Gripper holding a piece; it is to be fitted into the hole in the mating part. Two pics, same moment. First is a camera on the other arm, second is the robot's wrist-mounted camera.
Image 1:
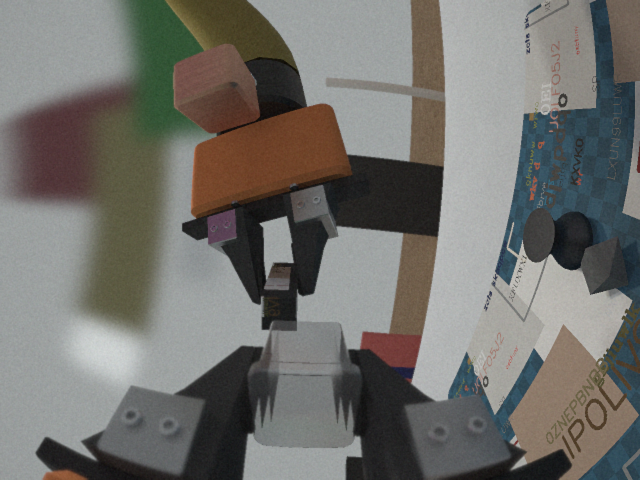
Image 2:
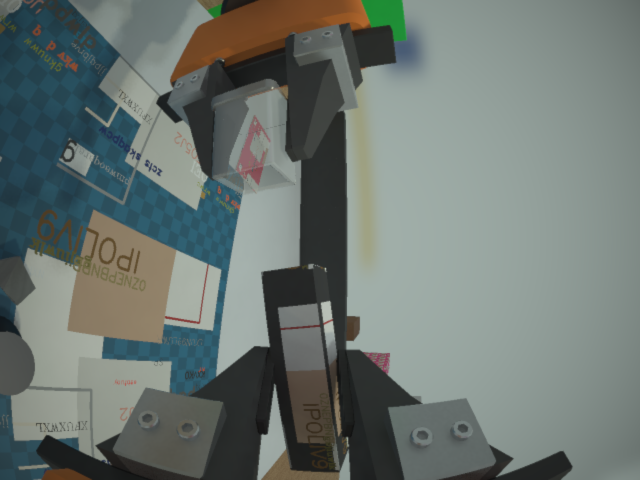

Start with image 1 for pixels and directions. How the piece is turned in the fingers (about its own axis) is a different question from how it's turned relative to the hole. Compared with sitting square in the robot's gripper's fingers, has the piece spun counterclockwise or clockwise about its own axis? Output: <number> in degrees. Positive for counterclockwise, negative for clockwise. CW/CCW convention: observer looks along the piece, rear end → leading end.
17
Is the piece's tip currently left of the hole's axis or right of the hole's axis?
Left
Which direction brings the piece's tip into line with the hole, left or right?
Right
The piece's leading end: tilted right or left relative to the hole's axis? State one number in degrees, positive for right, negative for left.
3
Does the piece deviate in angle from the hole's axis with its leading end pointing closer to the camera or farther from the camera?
Farther
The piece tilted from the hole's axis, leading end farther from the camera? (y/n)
Yes
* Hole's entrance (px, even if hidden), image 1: [305, 351]
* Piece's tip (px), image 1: [279, 314]
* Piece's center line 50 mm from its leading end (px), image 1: [284, 279]
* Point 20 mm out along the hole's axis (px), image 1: [306, 326]
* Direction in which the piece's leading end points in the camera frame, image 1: [0.07, 0.16, -0.98]
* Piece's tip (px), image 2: [295, 269]
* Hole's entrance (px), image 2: [255, 181]
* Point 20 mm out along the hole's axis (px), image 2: [258, 241]
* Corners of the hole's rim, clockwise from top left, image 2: [220, 178], [268, 166], [288, 184], [245, 192]
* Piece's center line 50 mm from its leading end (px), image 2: [316, 429]
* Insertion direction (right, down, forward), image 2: [-0.09, -0.98, 0.16]
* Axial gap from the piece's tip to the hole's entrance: 30 mm
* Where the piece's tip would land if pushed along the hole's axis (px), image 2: [287, 173]
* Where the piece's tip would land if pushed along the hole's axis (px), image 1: [269, 349]
